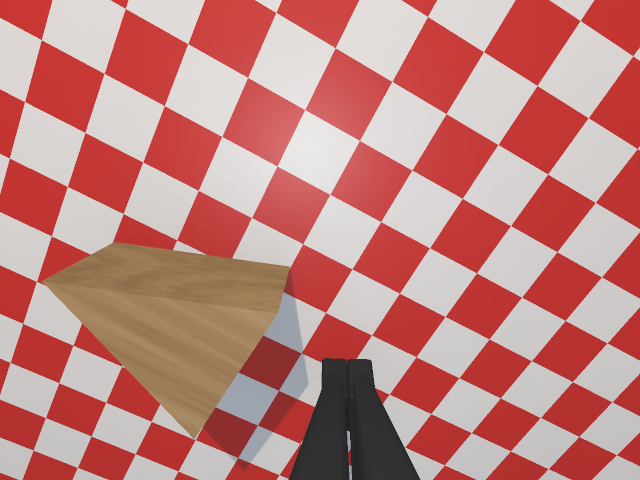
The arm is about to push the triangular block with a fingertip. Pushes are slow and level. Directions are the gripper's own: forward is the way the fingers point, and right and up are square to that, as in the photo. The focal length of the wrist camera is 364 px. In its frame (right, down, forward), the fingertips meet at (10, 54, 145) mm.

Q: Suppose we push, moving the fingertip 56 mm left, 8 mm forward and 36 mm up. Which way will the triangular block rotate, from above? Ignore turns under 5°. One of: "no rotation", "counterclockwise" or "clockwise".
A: counterclockwise

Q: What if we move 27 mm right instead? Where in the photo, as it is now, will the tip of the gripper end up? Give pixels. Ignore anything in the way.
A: (413, 378)

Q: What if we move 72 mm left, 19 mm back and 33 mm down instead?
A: (162, 466)
